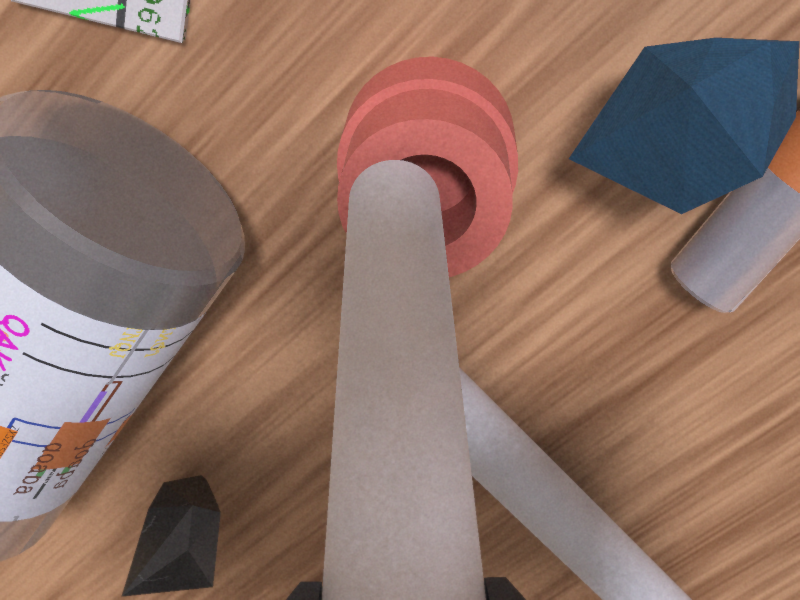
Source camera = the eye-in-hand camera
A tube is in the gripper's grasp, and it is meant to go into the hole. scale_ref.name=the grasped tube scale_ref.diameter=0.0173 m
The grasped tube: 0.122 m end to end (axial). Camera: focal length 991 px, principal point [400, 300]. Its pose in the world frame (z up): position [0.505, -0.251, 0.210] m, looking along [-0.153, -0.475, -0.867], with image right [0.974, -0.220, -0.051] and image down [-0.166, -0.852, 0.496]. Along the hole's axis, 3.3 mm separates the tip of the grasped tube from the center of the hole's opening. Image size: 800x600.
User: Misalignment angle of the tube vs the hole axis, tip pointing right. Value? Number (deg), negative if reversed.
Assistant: -4
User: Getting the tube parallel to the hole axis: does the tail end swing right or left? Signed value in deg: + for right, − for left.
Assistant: -4
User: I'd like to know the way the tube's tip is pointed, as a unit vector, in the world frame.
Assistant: [-0.06, 0.04, -1.00]
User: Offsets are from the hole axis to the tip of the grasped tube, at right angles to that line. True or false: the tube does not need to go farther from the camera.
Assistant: False
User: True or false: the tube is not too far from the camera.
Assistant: True
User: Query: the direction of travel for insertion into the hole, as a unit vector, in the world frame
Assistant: [0.00, 0.00, -1.00]
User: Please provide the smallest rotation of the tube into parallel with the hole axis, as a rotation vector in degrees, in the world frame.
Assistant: [-2, -3, 0]
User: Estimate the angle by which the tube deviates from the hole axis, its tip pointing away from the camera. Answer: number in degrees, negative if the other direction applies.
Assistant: -1
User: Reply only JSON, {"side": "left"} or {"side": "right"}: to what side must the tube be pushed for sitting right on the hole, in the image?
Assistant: {"side": "right"}
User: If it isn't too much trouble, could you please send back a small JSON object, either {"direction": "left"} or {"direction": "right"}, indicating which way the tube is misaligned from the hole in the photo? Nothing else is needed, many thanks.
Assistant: {"direction": "left"}
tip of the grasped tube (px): [394, 202]
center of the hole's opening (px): [424, 203]
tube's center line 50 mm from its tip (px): [397, 348]
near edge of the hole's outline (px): [430, 154]
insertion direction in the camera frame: [0.05, -0.50, 0.87]
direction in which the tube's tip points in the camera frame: [-0.01, -0.52, 0.86]
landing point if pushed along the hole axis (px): [395, 195]
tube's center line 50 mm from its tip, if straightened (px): [375, 342]
